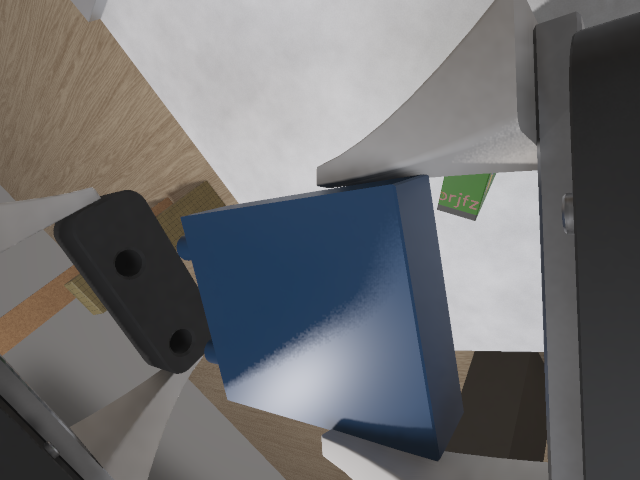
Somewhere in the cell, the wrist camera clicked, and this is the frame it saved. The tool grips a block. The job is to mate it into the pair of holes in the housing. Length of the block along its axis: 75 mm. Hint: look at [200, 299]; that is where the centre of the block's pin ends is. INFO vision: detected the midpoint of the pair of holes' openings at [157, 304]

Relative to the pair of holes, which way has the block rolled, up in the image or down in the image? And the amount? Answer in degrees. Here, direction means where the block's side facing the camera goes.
18 degrees up

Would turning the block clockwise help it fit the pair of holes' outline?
No.

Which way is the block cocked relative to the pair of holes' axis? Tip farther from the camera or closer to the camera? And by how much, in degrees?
1 degree closer

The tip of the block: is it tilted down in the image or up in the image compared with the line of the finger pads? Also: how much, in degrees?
1 degree down

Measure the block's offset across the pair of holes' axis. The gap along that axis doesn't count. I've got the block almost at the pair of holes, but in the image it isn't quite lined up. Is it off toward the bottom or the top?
top

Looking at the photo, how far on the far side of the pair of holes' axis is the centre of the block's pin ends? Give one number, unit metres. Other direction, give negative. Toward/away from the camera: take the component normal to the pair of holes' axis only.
0.0027

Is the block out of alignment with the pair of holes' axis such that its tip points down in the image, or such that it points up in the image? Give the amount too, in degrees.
2 degrees down

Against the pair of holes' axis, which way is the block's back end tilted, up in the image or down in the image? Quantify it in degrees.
2 degrees up

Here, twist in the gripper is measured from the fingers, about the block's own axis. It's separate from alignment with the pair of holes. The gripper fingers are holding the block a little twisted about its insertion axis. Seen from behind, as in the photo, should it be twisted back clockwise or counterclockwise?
Clockwise
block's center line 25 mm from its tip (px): [256, 303]
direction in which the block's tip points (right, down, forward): [-0.79, 0.05, 0.61]
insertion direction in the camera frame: [-0.78, 0.03, 0.63]
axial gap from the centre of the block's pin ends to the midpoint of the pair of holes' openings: 0.0198 m
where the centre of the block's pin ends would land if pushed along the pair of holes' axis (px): [166, 296]
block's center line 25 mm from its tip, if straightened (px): [254, 305]
